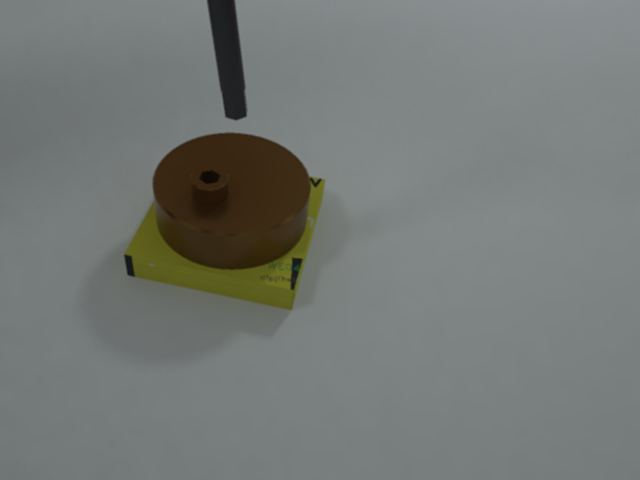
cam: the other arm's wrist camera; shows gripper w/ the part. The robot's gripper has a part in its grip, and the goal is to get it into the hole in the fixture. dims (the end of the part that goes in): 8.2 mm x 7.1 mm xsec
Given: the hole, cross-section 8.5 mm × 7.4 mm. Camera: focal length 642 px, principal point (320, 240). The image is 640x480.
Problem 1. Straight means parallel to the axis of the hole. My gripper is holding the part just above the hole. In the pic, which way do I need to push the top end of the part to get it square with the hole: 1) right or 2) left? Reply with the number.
1
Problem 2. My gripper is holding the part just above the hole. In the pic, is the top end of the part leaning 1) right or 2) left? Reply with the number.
2
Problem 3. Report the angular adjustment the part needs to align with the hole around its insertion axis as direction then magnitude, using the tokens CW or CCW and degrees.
CW 12
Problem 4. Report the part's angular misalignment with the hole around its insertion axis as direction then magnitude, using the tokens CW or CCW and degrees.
CCW 12
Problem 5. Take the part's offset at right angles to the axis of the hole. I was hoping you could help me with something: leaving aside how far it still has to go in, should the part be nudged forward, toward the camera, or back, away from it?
back
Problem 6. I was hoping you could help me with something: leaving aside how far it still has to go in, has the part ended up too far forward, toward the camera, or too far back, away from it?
forward
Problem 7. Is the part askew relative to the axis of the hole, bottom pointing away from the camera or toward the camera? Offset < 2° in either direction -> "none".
toward
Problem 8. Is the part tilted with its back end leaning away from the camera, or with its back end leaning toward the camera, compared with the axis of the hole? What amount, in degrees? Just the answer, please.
away, 3°
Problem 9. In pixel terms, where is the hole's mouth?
(209, 177)
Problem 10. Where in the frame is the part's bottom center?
(236, 114)
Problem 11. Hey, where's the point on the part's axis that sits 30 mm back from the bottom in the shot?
(224, 29)
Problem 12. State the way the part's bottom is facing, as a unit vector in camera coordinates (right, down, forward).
[0.03, 0.73, 0.69]
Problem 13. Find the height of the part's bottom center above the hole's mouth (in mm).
35.9 mm
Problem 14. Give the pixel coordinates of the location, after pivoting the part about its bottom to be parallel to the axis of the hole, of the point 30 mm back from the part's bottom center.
(237, 31)
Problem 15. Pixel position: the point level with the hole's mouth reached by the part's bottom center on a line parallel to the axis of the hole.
(235, 194)
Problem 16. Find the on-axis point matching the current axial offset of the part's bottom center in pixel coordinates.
(207, 97)
